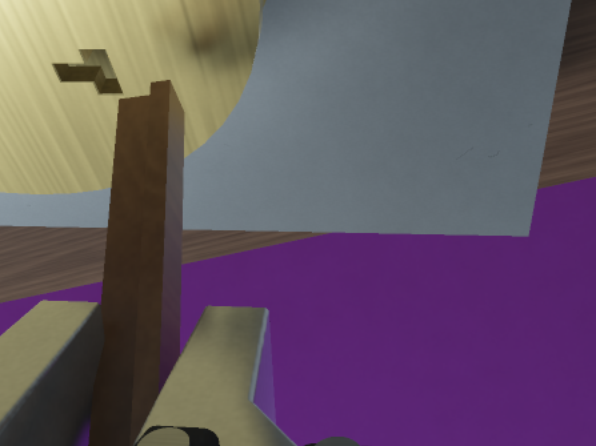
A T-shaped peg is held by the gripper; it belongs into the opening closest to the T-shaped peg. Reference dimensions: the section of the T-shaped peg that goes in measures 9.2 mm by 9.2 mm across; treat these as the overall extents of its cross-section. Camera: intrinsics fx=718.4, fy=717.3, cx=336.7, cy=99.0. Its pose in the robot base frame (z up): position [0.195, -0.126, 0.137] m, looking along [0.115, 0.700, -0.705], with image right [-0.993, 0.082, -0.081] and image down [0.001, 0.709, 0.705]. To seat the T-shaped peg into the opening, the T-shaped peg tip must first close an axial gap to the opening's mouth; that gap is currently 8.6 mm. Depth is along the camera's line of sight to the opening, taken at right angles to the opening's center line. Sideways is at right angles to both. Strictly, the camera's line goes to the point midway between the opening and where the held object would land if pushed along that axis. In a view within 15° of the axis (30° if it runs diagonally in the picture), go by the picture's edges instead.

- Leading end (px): (149, 100)
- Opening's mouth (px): (85, 73)
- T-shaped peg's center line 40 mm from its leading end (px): (135, 346)
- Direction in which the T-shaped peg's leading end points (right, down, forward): [-0.11, -0.80, 0.59]
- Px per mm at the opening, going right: 6.0
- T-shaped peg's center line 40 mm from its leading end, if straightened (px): (64, 328)
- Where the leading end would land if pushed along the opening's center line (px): (163, 65)
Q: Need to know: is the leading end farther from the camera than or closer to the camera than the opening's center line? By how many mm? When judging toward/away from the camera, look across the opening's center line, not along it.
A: Closer, 9.3 mm
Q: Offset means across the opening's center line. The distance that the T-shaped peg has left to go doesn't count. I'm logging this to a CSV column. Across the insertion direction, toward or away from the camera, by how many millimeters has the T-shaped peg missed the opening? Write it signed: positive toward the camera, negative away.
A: 9.3
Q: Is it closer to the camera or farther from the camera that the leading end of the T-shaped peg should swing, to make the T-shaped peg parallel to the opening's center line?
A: Farther
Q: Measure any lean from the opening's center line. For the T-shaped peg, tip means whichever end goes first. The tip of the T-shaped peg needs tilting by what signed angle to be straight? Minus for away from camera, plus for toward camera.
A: -2.8°
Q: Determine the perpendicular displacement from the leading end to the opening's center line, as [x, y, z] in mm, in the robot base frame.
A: [14.6, 1.7, 0.0]
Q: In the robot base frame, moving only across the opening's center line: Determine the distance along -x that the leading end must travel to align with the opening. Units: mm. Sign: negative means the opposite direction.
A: -14.6
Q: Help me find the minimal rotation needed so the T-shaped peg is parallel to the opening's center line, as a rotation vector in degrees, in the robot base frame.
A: [10, 10, 0]
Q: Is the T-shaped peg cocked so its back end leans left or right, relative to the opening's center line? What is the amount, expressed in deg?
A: Right, 13.6°
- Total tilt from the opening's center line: 13.9°
